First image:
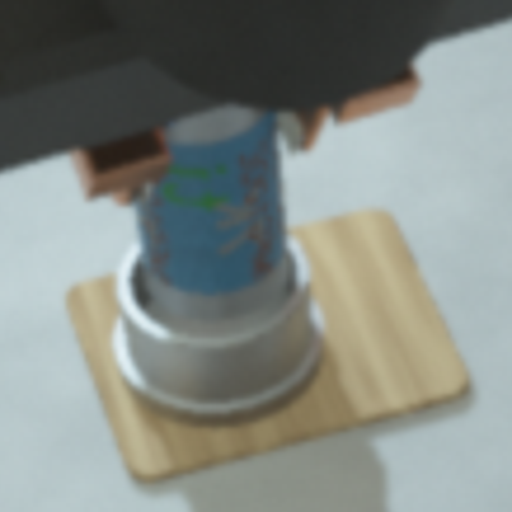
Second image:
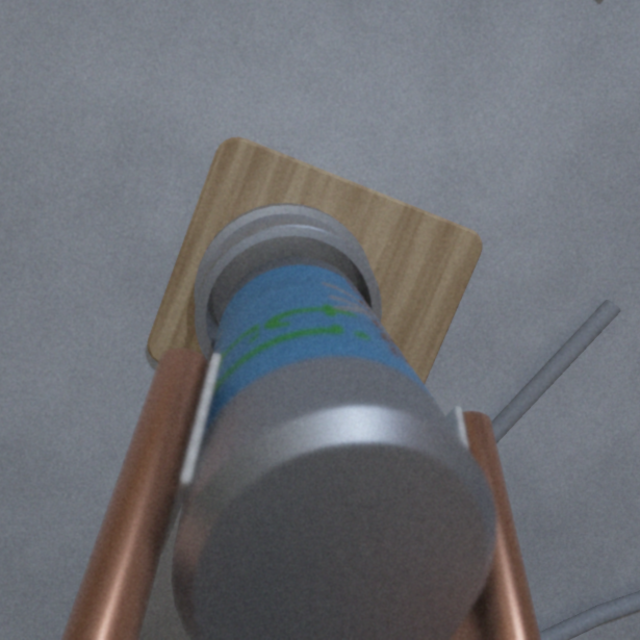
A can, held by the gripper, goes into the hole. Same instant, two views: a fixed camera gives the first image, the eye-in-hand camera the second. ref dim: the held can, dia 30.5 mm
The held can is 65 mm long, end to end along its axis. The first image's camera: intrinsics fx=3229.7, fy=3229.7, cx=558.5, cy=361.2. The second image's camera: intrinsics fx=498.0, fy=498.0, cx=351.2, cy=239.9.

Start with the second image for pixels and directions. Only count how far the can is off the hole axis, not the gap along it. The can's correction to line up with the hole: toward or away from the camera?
Toward
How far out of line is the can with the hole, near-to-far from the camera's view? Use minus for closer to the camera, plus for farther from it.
+1.2 mm
